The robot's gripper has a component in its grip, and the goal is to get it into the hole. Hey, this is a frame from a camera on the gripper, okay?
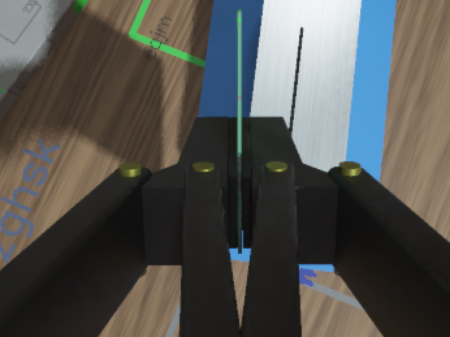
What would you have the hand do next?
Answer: Twist the component 7 deg clockwise, as seen from its upper end. Shift the component 20.1 mm right and 24.9 mm up in the image. Then push it straight in.
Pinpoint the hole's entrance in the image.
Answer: (294, 96)
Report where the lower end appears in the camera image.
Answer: (240, 161)
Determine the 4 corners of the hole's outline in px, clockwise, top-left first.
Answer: (300, 29), (303, 29), (288, 166), (284, 166)
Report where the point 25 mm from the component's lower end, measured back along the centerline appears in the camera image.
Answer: (240, 154)
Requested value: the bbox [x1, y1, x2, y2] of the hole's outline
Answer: [284, 29, 303, 166]
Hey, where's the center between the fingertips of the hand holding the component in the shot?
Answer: (239, 146)
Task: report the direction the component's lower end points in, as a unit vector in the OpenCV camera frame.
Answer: [0.00, 0.13, 0.99]
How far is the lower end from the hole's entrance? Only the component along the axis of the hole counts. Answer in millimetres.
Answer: Can't tell exactly from nearly end-on: roughly 5 to 30 mm. A side view would settle it.
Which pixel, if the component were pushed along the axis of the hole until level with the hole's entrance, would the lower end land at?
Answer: (240, 163)
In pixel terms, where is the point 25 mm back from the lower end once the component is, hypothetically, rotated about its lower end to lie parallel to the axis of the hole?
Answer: (240, 153)
